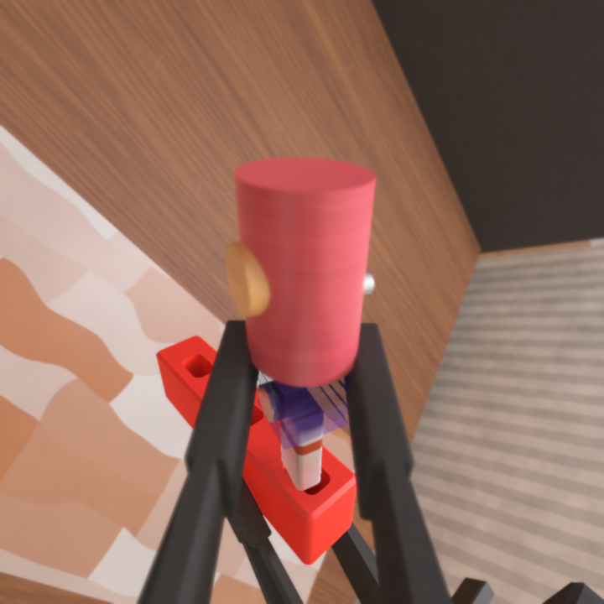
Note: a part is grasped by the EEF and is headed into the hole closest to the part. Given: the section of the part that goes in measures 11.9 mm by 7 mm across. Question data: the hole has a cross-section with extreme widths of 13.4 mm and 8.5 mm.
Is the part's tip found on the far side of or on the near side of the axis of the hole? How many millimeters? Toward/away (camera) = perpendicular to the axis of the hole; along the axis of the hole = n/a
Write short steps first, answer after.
Leading end at (300, 470), hole at (306, 472)
Gap along the axis ≈ 3.5 mm
Pushed straight in, it lands at (300, 478)
Its miss has a component of 6.3 px to the near side
Scale that way ≈ 3.23 px/mm
Offset = 6.3 / 3.23 = 2.0 mm
Final answer: Near side, 2.0 mm
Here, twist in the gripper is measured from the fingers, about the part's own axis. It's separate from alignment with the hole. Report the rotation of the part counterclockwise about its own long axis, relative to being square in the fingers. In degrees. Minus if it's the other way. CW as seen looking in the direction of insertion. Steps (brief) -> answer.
Across its leading end, its midline runs from (289, 474) to (311, 465)
Square in the fingers, that would run from (287, 469) to (312, 470)
So it's rolled about 27° counterclockwise
Final answer: 27
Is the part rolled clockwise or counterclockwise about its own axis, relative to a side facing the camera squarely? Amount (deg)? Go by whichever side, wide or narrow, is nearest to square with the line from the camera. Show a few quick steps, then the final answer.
Across its leading end, its midline runs from (289, 474) to (311, 465)
Square to the camera, that would run from (287, 469) to (312, 470)
So it's rolled about 27° counterclockwise
Final answer: Counterclockwise, 27°
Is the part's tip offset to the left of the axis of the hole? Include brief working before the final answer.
Leading end at (300, 470), hole at (306, 472)
Gap along the axis ≈ 3.5 mm
Pushed straight in, it lands at (300, 478)
Its miss has a component of 5.6 px left
Scale that way ≈ 3.64 px/mm
Offset = 5.6 / 3.64 = 1.5 mm
Final answer: Yes
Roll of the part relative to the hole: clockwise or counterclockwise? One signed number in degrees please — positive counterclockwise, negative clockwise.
-15
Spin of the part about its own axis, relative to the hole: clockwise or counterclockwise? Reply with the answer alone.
Clockwise
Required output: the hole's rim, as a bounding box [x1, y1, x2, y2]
[282, 451, 330, 494]
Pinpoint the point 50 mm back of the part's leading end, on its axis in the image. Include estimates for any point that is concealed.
(302, 312)
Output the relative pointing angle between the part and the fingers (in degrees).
91°
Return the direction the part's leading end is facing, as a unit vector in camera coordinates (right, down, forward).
[-0.01, 0.85, 0.52]
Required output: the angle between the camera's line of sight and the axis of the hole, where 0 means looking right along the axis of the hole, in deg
36°
